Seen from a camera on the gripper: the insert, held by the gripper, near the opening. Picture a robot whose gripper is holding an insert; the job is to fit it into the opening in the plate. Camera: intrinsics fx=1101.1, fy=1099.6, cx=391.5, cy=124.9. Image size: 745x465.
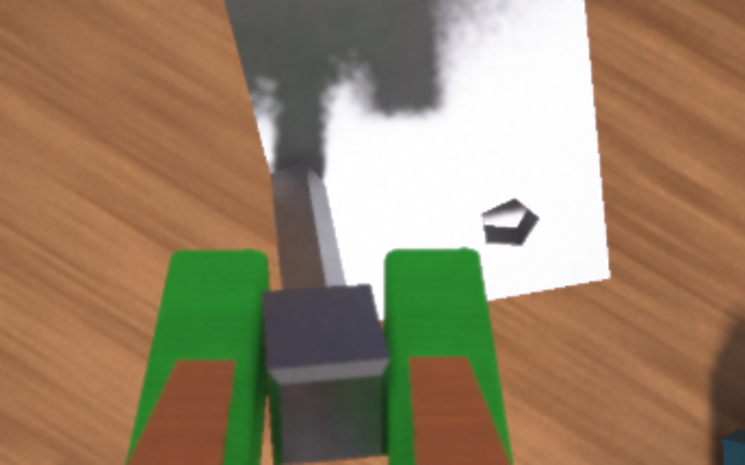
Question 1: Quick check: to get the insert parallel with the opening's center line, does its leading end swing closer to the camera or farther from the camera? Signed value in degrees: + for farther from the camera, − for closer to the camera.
-5

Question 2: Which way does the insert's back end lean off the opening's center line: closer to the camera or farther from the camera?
Closer

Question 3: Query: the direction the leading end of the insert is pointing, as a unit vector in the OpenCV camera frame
[-0.15, -0.40, 0.91]

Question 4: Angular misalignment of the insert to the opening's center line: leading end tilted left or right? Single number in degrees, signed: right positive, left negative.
-5

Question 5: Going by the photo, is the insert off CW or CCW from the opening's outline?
It's off 10° CW.

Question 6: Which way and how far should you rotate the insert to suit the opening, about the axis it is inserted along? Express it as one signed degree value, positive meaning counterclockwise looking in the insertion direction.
+10°

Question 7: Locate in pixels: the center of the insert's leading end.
(296, 186)

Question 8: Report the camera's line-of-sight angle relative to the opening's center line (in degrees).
36

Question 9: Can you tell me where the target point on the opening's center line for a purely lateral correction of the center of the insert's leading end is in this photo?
(509, 226)

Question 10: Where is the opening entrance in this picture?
(509, 224)

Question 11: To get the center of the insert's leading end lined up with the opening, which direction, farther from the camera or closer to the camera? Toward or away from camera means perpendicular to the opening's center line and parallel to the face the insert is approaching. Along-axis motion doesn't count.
Farther

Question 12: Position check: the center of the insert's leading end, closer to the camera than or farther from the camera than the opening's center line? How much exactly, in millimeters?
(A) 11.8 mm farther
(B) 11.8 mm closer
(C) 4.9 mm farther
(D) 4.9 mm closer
B

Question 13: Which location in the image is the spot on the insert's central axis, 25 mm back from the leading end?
(310, 282)

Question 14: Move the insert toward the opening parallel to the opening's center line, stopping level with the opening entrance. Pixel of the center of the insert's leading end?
(296, 183)

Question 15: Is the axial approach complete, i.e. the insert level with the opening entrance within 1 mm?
Yes
